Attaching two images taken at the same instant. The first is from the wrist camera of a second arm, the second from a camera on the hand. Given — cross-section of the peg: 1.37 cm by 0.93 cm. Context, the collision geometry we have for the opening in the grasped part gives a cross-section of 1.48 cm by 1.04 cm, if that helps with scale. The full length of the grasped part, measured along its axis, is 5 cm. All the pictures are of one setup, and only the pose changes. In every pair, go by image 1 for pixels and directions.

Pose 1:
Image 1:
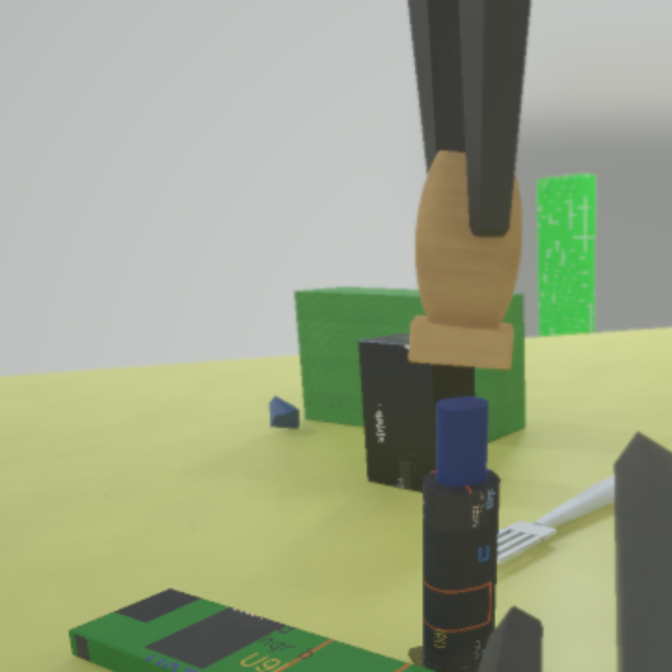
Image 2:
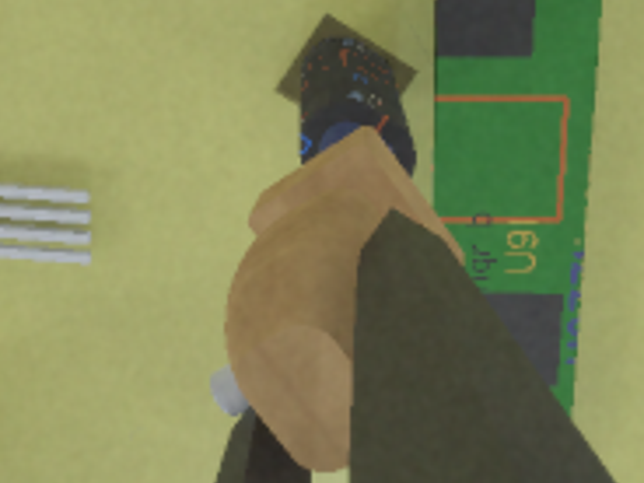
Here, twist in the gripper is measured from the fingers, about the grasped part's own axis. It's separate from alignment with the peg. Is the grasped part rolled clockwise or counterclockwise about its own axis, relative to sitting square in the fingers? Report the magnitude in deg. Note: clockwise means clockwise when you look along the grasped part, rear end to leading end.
Clockwise, 21 deg

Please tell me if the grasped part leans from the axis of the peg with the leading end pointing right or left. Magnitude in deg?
Left, 3 deg
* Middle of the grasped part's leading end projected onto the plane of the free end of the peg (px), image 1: (460,401)

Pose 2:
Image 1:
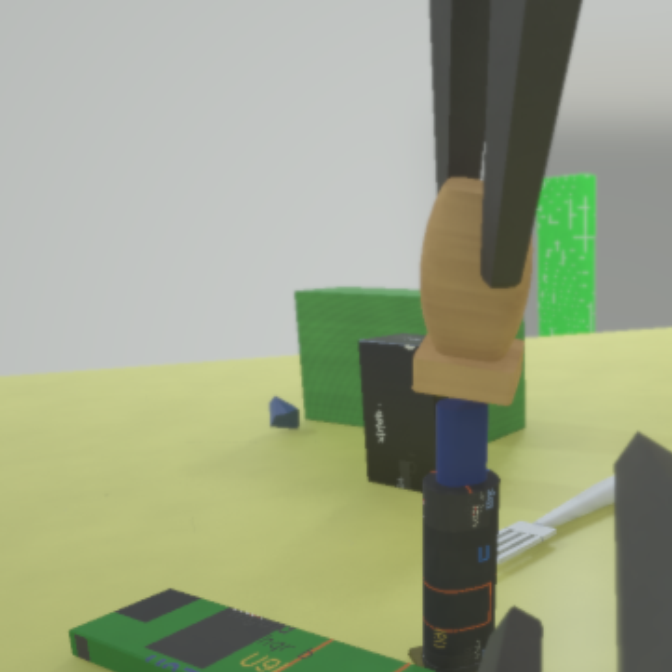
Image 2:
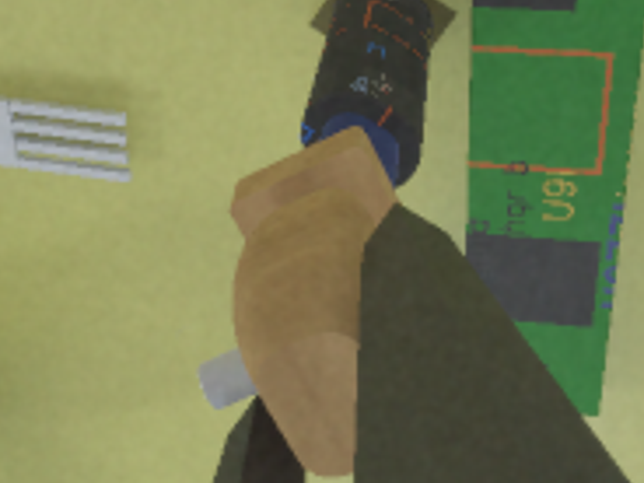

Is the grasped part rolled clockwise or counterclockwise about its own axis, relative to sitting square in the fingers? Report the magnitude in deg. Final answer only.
Clockwise, 31 deg

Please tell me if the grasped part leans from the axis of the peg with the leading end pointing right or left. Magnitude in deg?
Left, 3 deg
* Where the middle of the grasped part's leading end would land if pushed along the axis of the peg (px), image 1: (468,402)

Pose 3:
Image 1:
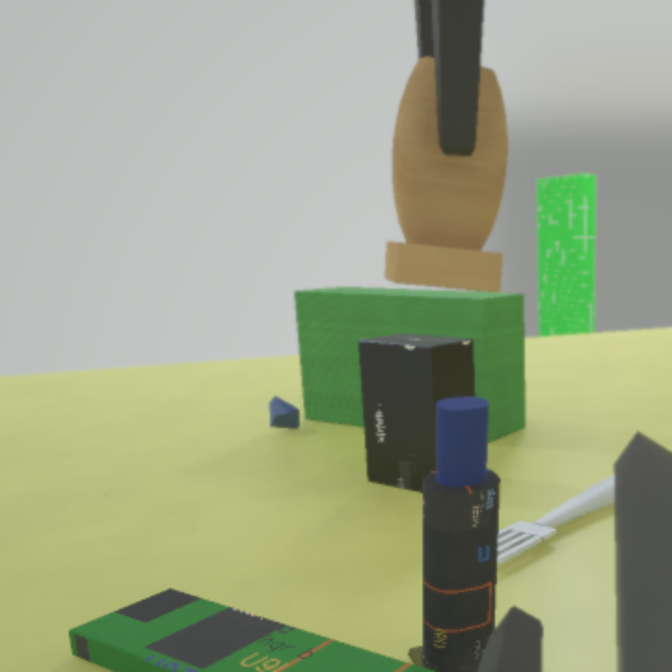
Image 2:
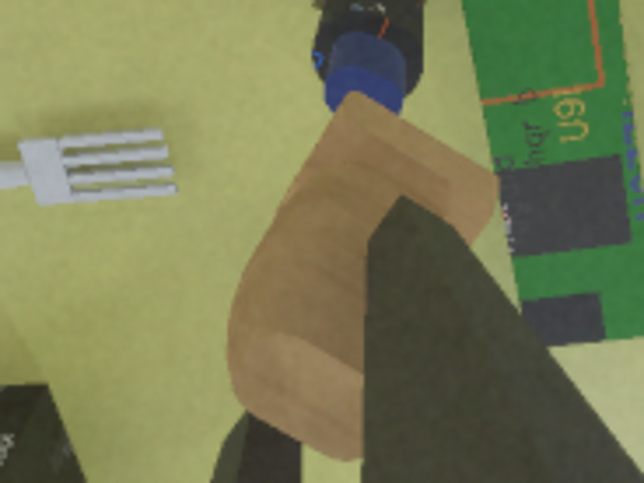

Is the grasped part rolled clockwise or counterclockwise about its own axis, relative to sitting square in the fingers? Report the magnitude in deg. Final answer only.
Counterclockwise, 3 deg

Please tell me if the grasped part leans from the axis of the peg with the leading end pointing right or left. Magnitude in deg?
Left, 3 deg
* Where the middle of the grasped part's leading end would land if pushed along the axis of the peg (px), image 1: (440,404)

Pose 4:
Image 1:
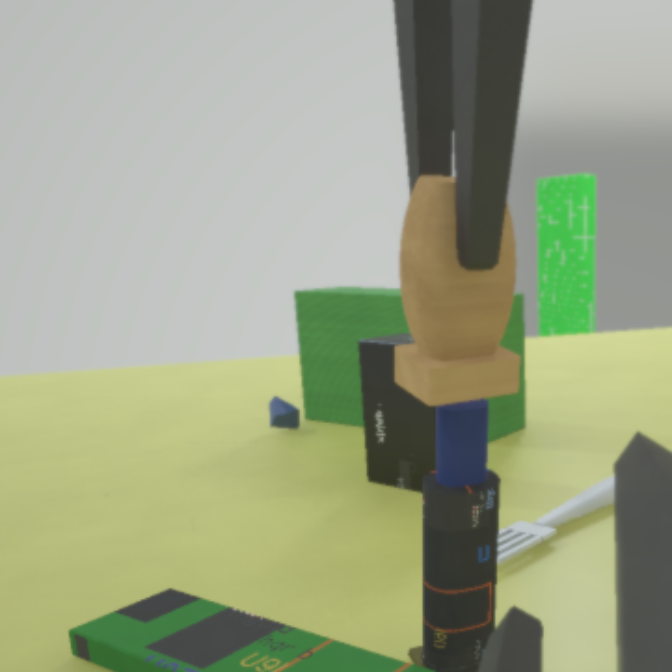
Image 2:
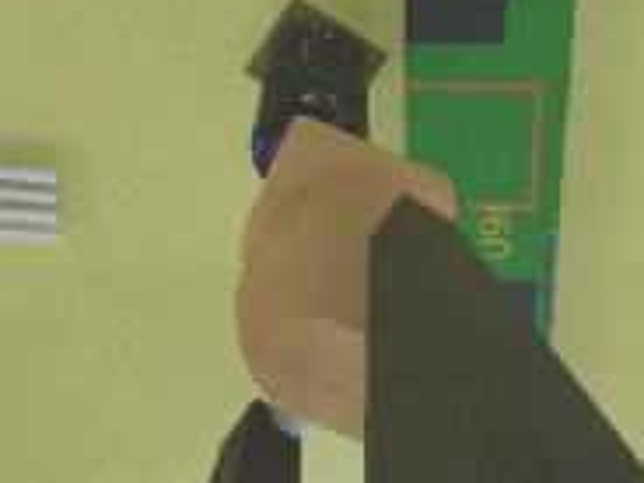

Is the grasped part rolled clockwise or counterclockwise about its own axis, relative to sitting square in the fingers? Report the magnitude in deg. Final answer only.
Counterclockwise, 9 deg

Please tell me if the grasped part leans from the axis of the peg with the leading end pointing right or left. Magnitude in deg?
0 deg
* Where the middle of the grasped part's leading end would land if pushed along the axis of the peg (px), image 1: (456,411)
